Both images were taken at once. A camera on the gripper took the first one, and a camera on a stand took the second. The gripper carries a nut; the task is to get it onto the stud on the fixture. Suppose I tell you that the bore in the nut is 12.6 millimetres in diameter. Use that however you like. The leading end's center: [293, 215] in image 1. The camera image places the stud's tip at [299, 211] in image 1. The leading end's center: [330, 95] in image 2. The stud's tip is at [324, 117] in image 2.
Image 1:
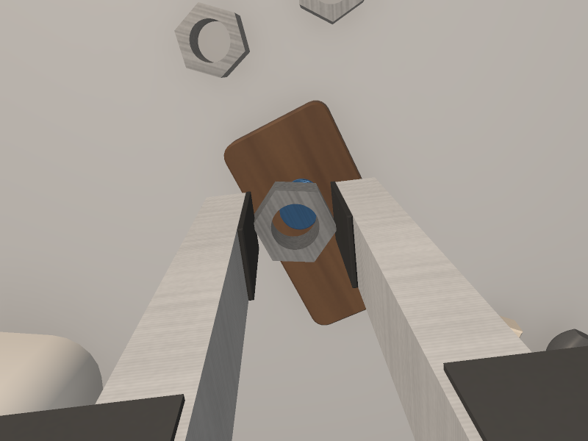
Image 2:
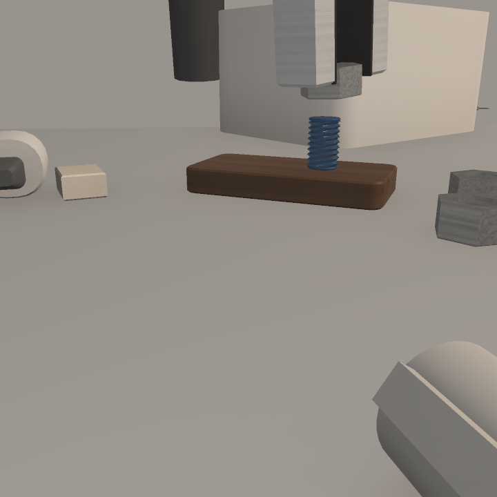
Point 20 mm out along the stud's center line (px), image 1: [295, 235]
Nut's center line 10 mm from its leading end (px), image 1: [295, 227]
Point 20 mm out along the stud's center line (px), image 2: [327, 59]
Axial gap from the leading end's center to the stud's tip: 8 mm
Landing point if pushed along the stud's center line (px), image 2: [329, 117]
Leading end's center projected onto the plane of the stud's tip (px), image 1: [295, 207]

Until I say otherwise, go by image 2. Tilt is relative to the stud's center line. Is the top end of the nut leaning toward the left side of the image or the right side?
Left side

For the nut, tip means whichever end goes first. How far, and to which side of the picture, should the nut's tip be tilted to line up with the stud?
3° to the left

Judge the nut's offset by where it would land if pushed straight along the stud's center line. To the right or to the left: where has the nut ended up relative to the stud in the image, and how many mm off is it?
To the right, 2 mm

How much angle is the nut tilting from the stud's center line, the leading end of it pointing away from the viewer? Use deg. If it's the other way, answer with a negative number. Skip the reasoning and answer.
5
